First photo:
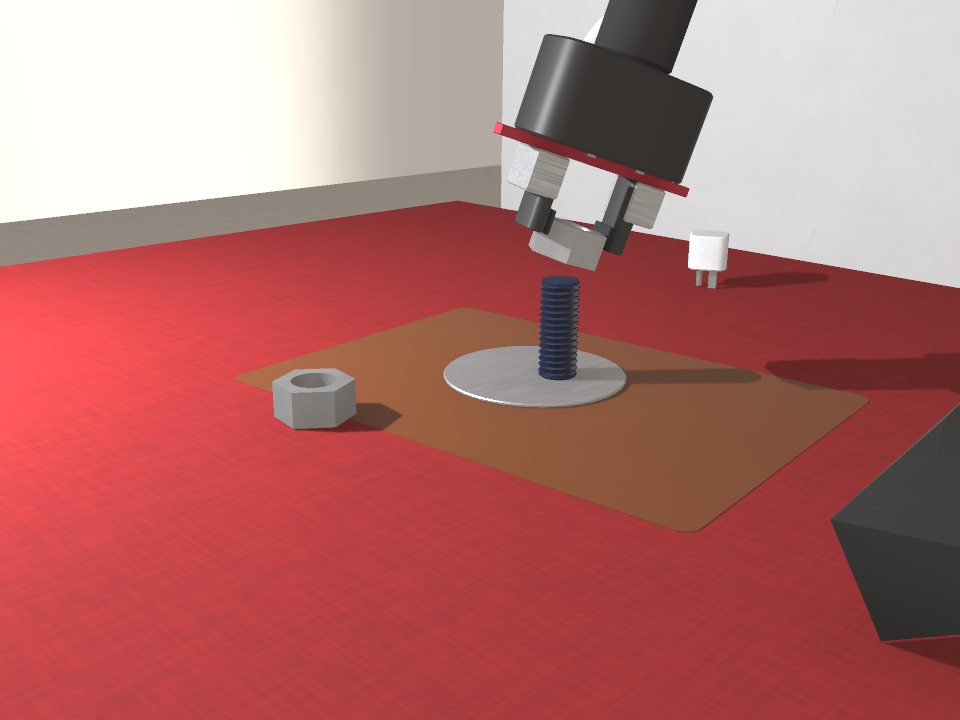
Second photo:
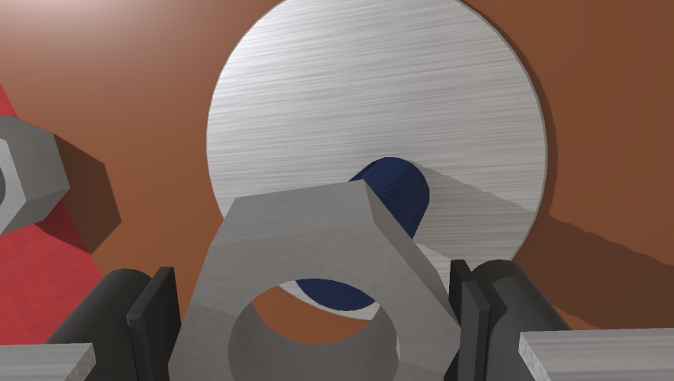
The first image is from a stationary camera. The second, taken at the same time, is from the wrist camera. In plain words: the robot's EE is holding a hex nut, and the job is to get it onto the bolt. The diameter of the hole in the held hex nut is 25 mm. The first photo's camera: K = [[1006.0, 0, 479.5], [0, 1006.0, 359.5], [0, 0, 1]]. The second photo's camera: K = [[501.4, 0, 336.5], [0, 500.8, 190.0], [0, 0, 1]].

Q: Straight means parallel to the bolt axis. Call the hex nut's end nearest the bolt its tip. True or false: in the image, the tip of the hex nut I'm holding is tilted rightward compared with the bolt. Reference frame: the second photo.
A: False

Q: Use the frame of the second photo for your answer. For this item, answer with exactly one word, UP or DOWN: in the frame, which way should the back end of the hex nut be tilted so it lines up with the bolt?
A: UP

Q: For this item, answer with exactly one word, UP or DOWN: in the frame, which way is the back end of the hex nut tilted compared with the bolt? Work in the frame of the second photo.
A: DOWN

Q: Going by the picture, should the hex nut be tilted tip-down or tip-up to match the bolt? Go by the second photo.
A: tip-down
